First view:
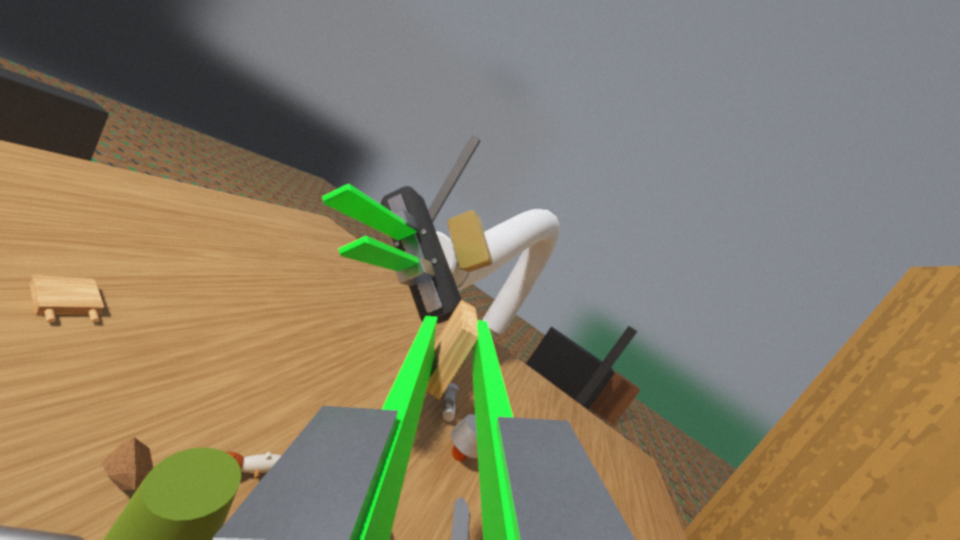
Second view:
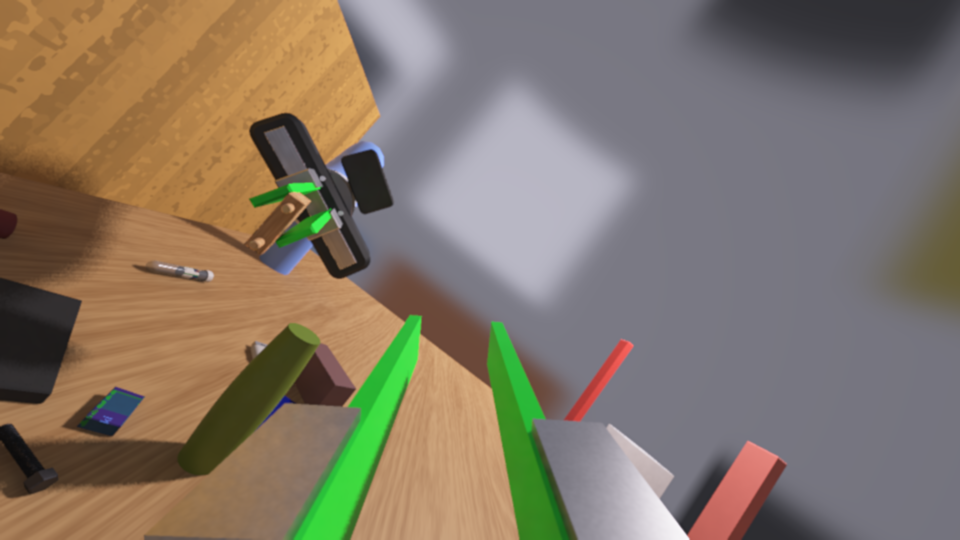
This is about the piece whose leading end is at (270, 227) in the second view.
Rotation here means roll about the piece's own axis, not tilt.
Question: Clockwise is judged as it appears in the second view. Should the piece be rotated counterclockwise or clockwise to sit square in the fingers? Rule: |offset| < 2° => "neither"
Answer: Clockwise
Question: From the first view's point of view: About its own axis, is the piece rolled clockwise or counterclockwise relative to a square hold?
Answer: Clockwise
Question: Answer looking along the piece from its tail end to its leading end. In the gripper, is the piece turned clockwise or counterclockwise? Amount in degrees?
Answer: 26.2° clockwise
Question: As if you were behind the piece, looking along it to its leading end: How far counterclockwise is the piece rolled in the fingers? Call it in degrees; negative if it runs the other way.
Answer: -26.2
